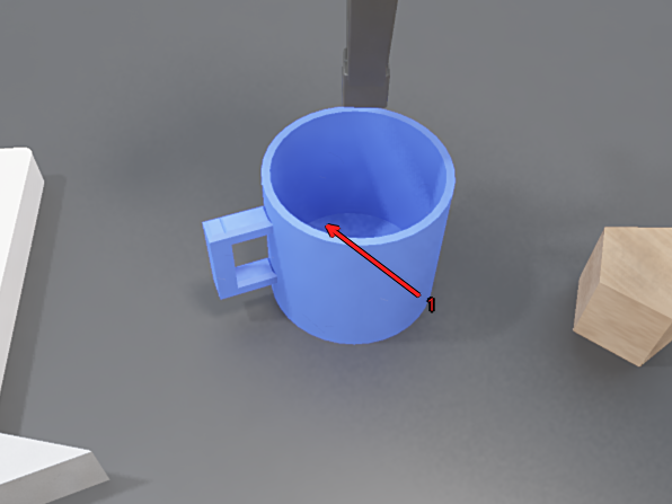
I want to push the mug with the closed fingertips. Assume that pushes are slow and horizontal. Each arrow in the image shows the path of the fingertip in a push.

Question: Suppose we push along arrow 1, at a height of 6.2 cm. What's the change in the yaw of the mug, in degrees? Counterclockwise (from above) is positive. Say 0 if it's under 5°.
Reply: -24
